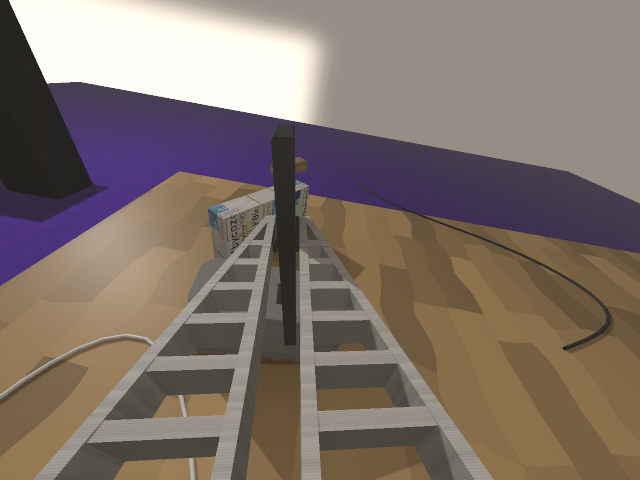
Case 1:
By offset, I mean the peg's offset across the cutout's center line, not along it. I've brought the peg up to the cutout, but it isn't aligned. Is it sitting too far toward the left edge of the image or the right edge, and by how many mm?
The right edge, 12.2 mm
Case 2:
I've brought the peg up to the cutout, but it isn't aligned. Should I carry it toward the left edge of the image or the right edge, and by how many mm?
The left edge, 12.2 mm
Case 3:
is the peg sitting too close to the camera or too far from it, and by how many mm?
too close to the camera, 25.0 mm
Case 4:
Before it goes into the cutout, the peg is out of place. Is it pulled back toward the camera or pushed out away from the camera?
Pulled back
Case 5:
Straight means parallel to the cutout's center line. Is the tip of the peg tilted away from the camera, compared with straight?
Yes
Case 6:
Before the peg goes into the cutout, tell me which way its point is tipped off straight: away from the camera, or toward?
Away
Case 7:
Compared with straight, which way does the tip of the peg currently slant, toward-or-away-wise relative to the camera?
Away from the camera
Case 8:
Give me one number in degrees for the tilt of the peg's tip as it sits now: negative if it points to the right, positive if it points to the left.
-13.7°
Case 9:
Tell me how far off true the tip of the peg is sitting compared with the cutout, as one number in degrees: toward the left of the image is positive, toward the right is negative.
-13.7°
